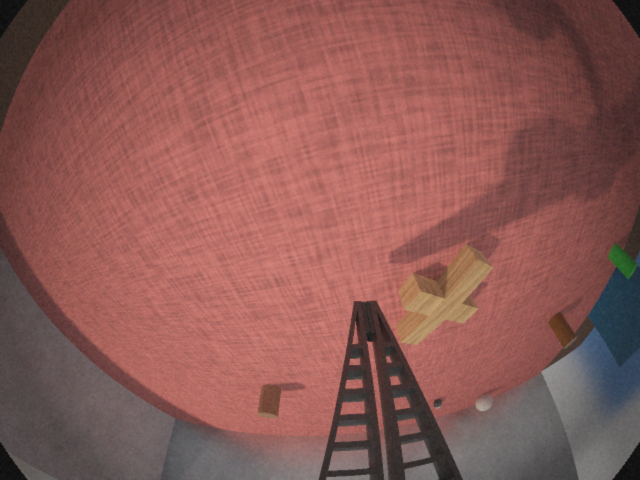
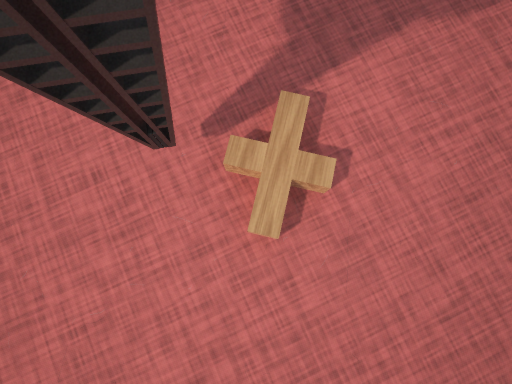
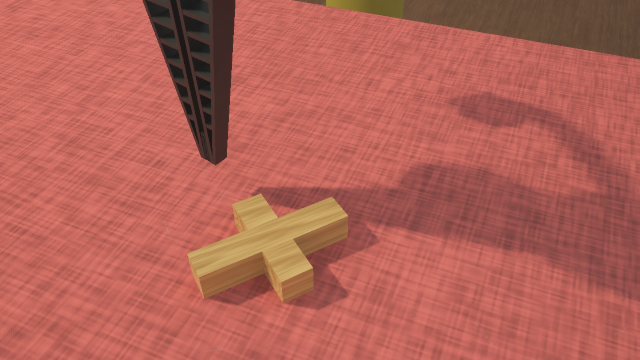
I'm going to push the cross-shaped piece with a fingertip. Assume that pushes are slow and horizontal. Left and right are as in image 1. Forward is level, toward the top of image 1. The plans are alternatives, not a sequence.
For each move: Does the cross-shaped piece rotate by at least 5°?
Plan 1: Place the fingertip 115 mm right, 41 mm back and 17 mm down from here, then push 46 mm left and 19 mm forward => No.
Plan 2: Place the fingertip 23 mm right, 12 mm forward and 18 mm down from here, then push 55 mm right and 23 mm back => Yes.
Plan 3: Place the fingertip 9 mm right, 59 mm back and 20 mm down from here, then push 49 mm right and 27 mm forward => Yes.
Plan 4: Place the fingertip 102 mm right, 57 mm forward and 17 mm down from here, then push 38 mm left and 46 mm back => Yes.
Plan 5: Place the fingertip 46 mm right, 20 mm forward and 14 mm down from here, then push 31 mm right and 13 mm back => Yes.
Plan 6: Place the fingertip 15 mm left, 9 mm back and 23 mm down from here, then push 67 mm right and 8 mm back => No.
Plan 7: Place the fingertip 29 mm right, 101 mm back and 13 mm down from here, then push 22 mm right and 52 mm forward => No.
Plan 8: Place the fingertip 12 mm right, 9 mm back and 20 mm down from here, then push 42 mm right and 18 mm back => Yes.
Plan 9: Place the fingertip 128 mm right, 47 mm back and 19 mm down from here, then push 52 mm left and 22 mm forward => No.
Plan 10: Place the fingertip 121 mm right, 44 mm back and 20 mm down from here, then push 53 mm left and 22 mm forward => No.
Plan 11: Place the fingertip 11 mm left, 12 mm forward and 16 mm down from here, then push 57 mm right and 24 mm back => No.
